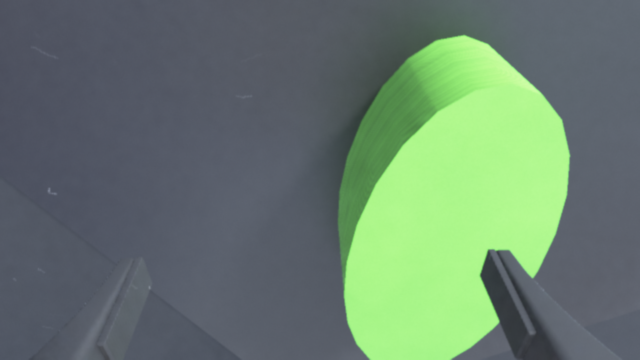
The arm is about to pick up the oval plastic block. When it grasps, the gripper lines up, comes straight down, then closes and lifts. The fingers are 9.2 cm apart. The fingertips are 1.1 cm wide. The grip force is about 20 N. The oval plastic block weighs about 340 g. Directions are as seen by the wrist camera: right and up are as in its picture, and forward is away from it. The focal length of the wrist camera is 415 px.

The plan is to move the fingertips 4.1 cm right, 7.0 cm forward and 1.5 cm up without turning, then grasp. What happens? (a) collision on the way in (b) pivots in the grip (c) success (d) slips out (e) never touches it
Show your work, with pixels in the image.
Open fingertips: (307, 200) and (514, 196)
Their height above the table: 0.9 cm
Way in: clear.
The fingers overlap it by 3.5 cm from their tips.
Width at the pads: 7.4 cm
Once gripped, the pads press on it head-on.
Weight: about 340 g
Center of mass: (430, 227), 0.6 cm horizontally from the middle of where it's gripped
The pads can hold that.
Answer: c
